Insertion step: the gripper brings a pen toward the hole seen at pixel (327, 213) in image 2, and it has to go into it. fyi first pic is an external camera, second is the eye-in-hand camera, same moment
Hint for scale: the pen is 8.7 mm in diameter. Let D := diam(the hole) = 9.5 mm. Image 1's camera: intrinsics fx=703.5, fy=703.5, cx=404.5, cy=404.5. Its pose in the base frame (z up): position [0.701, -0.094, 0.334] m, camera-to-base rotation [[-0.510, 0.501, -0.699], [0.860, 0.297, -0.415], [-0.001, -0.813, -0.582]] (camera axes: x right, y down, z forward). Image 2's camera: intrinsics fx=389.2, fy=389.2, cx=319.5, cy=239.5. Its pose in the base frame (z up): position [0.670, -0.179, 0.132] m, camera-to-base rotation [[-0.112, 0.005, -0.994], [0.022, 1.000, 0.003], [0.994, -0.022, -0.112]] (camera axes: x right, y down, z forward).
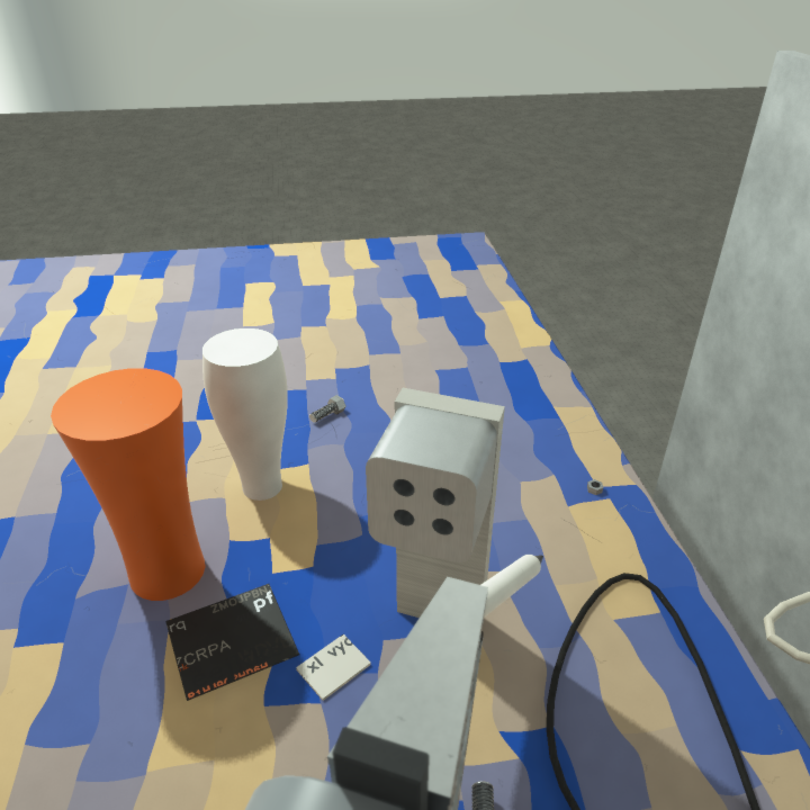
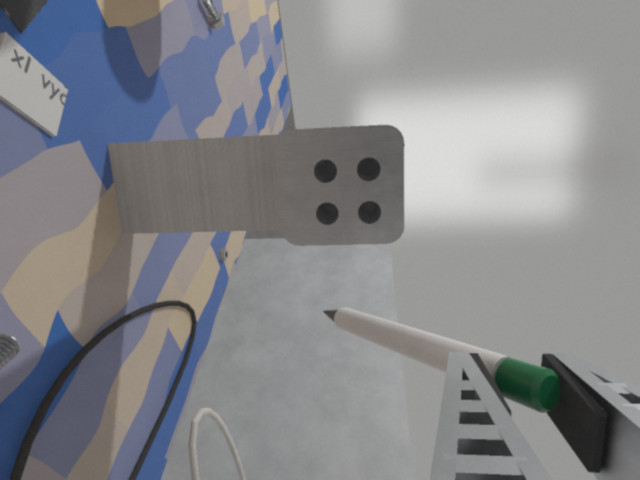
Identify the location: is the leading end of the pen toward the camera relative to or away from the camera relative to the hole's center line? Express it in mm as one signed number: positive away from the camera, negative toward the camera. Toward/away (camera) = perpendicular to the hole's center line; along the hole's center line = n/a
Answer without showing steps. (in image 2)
41.5

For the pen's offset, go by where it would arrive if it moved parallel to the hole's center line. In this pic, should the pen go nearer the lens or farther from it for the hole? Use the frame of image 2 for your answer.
Nearer

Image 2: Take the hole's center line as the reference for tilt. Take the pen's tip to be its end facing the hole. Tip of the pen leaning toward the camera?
No

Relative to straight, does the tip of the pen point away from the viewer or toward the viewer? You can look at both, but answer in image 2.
away

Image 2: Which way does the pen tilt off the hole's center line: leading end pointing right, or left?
left

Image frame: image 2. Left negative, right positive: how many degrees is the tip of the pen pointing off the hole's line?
-25°

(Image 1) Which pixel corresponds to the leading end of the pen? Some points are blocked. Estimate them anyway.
(542, 556)

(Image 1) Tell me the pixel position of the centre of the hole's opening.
(442, 526)

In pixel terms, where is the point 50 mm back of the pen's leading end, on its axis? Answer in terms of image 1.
(504, 584)

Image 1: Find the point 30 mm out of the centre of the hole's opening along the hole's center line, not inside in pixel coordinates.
(421, 579)

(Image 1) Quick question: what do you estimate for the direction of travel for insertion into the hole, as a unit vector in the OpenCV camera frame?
[0.31, -0.55, 0.77]

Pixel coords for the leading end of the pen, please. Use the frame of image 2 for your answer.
(324, 311)

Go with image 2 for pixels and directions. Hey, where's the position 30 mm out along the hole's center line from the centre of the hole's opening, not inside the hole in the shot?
(319, 227)

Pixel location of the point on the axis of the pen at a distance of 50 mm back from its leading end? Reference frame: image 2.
(391, 335)

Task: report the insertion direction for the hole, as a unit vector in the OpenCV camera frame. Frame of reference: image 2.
[0.10, -0.22, 0.97]

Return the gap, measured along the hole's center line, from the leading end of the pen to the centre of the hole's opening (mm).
0.4 mm

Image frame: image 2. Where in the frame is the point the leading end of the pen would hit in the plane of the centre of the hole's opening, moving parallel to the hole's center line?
(324, 311)

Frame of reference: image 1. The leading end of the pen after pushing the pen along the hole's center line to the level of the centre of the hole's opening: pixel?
(542, 555)

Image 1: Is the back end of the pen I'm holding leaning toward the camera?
Yes.
